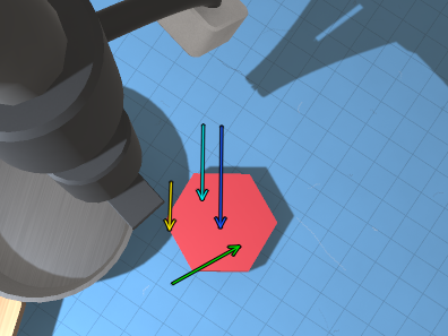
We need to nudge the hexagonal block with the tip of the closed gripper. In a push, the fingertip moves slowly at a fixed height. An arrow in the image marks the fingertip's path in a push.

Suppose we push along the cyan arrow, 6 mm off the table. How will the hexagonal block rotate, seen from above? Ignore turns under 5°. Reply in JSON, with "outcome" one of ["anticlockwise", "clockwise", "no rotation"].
{"outcome": "anticlockwise"}
